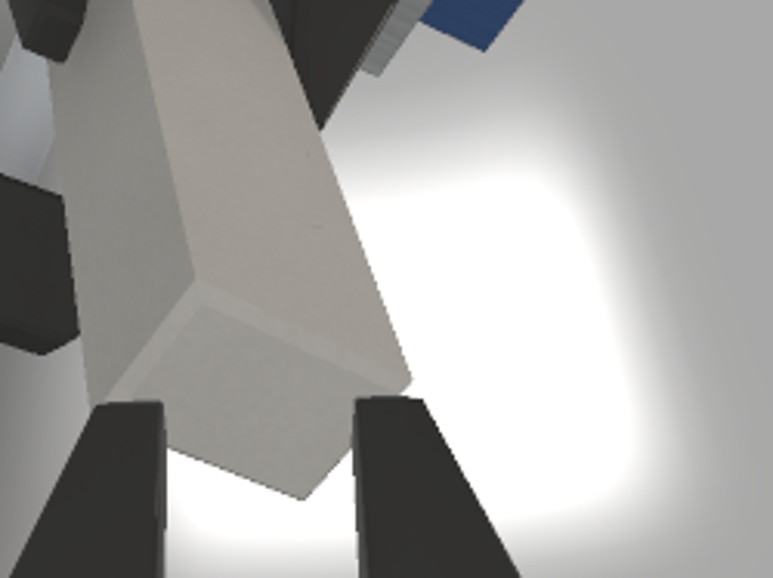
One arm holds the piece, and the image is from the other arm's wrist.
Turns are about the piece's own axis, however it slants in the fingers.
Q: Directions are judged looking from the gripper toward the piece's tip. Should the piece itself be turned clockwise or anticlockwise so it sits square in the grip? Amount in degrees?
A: clockwise, 7.5 deg

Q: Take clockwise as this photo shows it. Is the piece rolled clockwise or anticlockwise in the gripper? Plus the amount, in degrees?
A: clockwise, 7.5 deg
